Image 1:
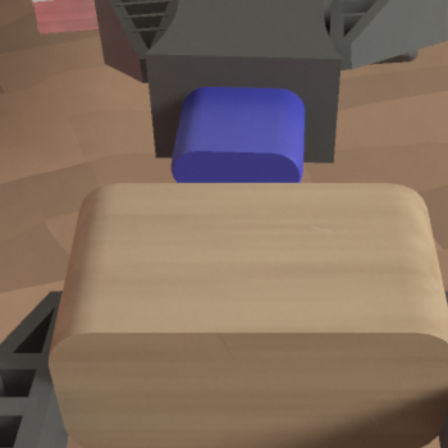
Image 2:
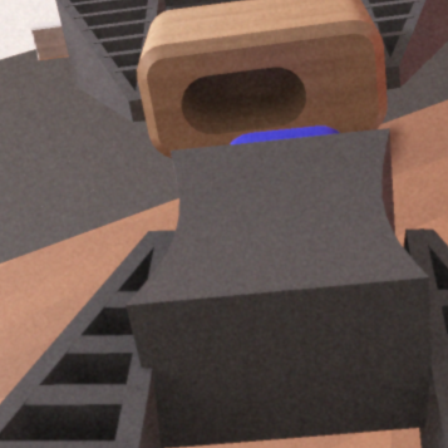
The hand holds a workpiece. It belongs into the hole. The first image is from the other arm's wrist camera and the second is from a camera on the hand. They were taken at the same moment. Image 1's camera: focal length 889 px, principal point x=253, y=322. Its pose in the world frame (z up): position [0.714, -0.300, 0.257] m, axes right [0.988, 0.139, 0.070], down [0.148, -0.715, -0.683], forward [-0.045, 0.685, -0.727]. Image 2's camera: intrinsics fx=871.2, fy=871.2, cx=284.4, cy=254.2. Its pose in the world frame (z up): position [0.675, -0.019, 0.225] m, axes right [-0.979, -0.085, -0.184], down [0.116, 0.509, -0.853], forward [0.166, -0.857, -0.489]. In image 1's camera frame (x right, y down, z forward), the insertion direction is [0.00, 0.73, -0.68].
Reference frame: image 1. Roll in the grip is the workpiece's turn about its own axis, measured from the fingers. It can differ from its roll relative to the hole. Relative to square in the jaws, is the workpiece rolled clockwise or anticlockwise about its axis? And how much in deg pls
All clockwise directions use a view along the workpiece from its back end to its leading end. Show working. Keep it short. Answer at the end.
Across its leading end, its midline runs from x=174, y=172 to x=298, y=176
Square in the fingers, that would run from x=174, y=178 to x=298, y=171
So it's rolled about 6° anticlockwise
Final answer: 6° anticlockwise
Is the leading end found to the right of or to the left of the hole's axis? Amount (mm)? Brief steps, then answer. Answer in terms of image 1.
Leading end at x=236, y=174, hole at x=282, y=243
Gap along the axis ≈ 22.4 mm
Pushed straight in, it lands at x=234, y=260
Its miss has a component of 47.7 px to the left
Scale that way ≈ 6.26 px/mm
Offset = 47.7 / 6.26 = 7.6 mm
Final answer: 7.6 mm left
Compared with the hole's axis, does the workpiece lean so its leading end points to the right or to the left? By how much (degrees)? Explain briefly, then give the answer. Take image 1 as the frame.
Leading end at x=236, y=174
50 mm back along its center line: x=252, y=36
If it were straight, that would be at x=239, y=33
The difference has a component of 13.2 px to the right
At about 4.6 px/mm, that's 13.2 / 4.6 = 2.9 mm
Its back end leans asin(2.9 / 50) = 3° that way, so its leading end points to the left
Final answer: 3° left
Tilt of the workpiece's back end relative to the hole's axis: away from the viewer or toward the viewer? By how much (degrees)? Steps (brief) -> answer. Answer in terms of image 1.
Leading end at x=236, y=174
50 mm back along its center line: x=252, y=36
If it were straight, that would be at x=239, y=33
The difference has a component of 3.3 px away from the viewer
At about 4.24 px/mm, that's 3.3 / 4.24 = 0.8 mm
Its back end leans asin(0.8 / 50) = 1° that way, so its leading end points toward the viewer
Final answer: 1° away
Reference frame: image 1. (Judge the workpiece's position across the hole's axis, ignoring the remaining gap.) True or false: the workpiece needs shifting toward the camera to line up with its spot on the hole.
True
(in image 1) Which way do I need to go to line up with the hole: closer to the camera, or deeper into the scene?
Closer to the camera.
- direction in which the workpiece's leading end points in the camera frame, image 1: [-0.06, 0.72, -0.69]
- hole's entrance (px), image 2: x=243, y=101
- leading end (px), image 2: x=287, y=153
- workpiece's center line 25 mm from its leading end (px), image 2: x=286, y=214
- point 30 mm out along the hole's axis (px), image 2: x=245, y=156
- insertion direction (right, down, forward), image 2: [-0.05, -0.49, 0.87]
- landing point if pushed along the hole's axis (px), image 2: x=281, y=112
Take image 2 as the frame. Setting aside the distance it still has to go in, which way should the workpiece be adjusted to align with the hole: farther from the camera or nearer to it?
Nearer
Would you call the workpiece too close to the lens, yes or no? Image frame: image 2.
No
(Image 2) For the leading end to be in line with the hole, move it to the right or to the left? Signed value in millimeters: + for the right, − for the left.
-7.7
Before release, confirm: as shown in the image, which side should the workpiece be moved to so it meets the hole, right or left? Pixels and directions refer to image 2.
Left
